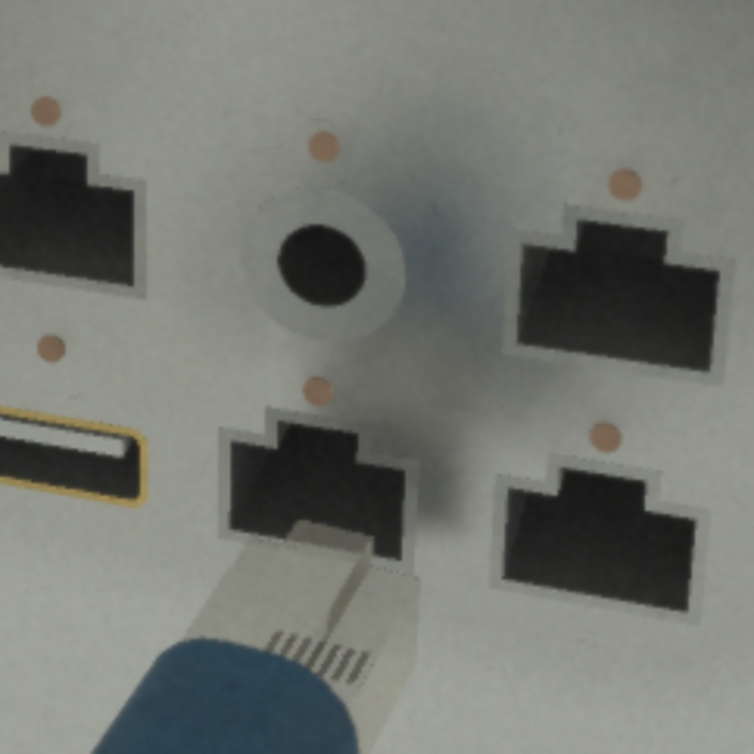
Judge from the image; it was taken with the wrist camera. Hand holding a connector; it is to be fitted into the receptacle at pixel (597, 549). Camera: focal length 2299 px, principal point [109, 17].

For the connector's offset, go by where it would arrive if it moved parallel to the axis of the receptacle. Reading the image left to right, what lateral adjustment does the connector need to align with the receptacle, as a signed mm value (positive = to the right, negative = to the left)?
+15.0 mm
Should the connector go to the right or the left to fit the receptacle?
It should go to the right.
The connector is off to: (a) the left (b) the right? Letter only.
a
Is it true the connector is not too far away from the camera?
No
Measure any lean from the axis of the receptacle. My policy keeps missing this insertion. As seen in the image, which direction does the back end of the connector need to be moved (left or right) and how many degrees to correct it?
Right, 5 degrees
